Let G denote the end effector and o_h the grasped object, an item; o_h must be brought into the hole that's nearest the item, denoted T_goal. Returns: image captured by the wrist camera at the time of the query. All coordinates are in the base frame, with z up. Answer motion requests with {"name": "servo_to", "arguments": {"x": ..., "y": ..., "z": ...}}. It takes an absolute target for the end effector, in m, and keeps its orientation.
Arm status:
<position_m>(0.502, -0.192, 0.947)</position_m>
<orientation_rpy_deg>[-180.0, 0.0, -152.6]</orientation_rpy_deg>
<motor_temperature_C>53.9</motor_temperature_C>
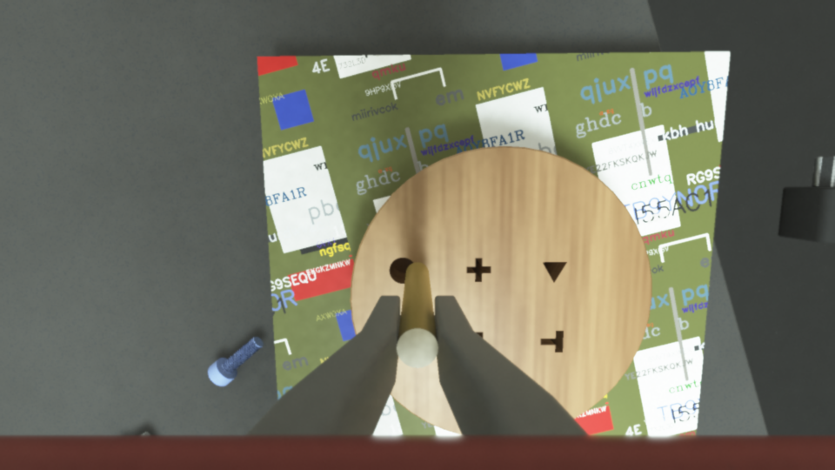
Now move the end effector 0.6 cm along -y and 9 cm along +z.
{"name": "servo_to", "arguments": {"x": 0.502, "y": -0.198, "z": 1.037}}
